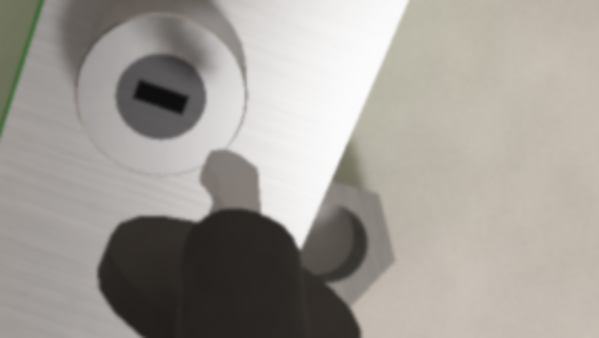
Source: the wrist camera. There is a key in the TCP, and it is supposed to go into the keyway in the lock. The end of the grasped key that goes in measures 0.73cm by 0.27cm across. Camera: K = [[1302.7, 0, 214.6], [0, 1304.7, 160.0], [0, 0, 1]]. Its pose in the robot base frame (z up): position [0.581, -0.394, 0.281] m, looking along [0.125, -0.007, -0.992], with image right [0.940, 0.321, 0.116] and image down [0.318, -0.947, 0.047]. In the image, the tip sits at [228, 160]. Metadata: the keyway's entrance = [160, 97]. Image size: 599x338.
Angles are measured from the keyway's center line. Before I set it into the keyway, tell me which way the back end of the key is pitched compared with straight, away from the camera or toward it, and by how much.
Toward the camera by 3°

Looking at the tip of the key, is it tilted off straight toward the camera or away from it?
Away

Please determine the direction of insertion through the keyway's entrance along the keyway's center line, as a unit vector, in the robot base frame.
[0.00, 0.35, -0.94]

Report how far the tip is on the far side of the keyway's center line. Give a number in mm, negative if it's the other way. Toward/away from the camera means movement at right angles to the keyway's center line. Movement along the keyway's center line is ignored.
2.4

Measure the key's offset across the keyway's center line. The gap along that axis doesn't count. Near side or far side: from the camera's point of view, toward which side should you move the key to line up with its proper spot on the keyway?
Near side

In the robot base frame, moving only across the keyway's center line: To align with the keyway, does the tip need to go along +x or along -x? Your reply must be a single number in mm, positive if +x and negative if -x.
-10.2

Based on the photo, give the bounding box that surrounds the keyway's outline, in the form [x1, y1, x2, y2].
[132, 78, 189, 115]

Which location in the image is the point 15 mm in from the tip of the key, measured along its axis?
[229, 199]

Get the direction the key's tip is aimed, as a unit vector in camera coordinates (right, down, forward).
[0.01, -0.32, 0.95]

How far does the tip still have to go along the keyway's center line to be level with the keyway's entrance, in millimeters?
16.8 mm

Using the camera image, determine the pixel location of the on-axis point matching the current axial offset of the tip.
[155, 139]

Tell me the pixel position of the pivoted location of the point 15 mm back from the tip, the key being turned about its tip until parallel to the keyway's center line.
[229, 206]

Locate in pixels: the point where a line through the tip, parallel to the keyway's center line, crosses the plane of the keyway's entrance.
[228, 116]

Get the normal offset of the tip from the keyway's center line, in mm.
10.2 mm
